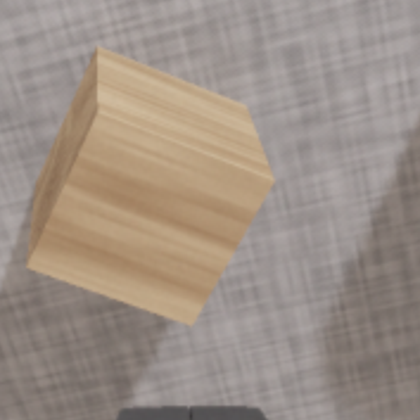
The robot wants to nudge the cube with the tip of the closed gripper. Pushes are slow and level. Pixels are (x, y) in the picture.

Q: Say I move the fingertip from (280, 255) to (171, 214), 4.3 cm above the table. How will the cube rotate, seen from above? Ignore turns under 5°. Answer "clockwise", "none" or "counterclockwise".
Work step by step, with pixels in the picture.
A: In the picture, it goes mostly left.
The center of mass is at (143, 181). Projected to the push's height, it's at (145, 207).
The push's line passes through the center of mass.
Pushing left, through the center of mass, slides it with almost no turn.
Answer: none
